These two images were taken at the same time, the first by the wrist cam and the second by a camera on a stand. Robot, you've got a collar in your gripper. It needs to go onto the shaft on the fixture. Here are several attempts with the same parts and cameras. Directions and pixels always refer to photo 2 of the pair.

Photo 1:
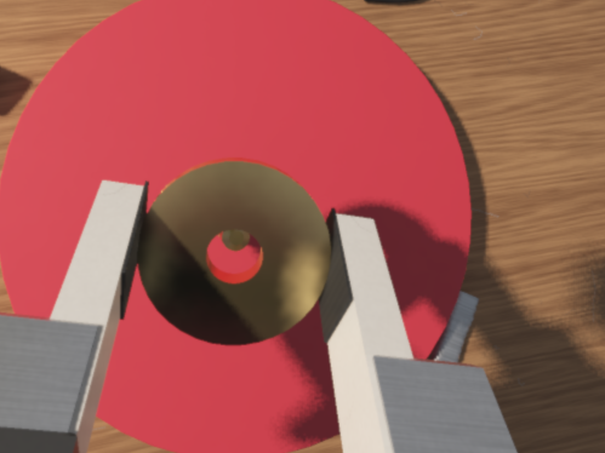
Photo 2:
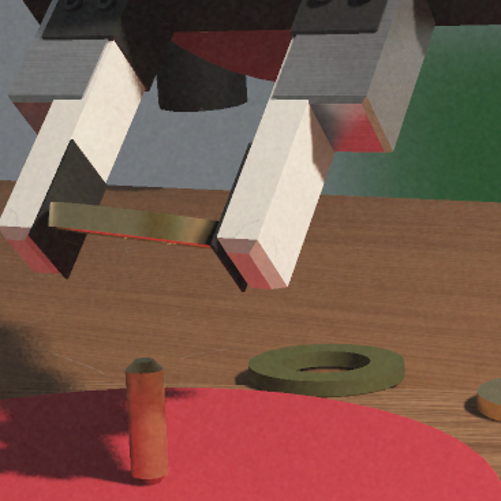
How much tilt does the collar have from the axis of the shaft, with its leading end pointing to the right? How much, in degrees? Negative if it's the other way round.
-10
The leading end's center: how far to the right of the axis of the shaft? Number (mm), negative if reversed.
2.5
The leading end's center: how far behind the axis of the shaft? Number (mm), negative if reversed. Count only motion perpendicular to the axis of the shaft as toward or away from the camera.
-1.5
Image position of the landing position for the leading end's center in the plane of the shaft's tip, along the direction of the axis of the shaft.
(157, 361)
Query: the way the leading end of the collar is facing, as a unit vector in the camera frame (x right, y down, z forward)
[-0.12, 0.99, 0.08]

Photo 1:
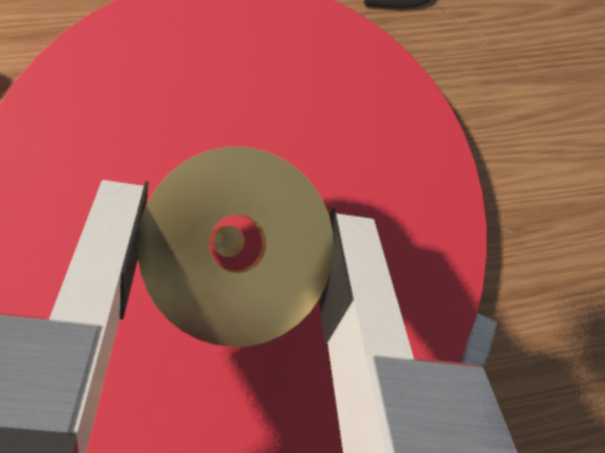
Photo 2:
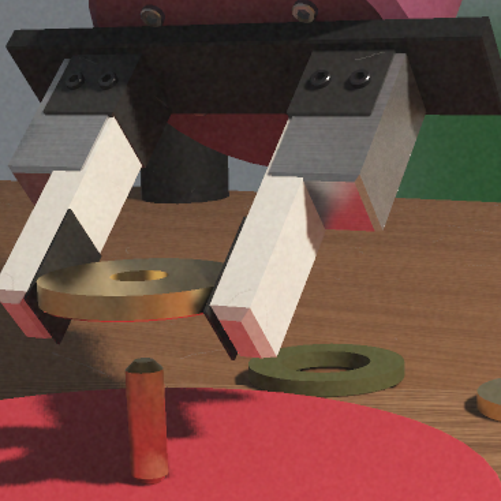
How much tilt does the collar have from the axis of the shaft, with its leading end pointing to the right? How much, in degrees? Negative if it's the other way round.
0
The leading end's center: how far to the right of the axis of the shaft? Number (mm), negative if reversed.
0.0
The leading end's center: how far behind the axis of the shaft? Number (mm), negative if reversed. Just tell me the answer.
0.0
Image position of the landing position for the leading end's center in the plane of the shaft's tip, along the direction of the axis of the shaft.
(143, 360)
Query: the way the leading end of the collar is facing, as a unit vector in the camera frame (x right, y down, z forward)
[0.03, 0.96, 0.26]
